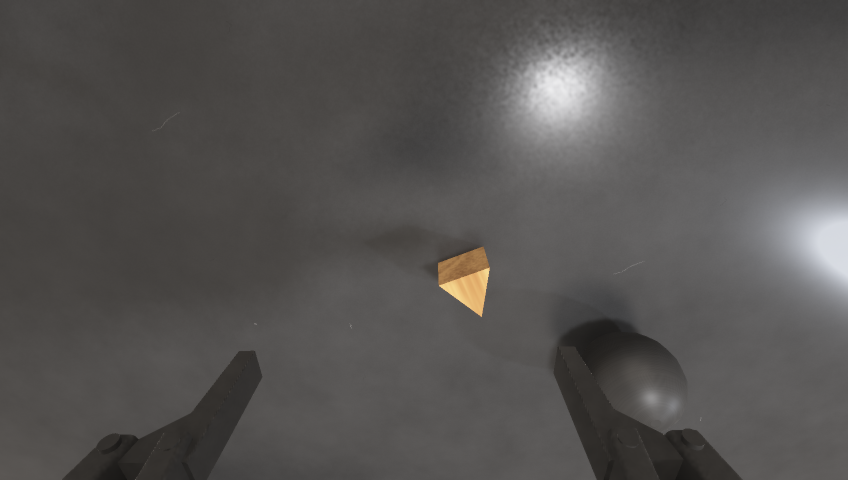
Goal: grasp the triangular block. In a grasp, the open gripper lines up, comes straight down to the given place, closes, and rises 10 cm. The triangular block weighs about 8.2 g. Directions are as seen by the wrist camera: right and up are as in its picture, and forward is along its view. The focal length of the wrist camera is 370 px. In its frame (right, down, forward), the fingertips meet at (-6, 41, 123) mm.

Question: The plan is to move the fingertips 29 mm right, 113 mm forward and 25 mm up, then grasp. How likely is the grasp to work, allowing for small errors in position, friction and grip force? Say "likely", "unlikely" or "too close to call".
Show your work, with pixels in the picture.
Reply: Open fingertips: (382, 266) and (538, 263)
Their height above the table: 8 mm
Way in: clear.
The fingers overlap it by 20 mm from their tips.
Width at the pads: 28 mm
Once gripped, the pads press on it head-on.
Weight: about 8.2 g
Center of mass: (467, 278), 7 mm horizontally from the middle of where it's gripped
The pads can hold that.
Answer: likely
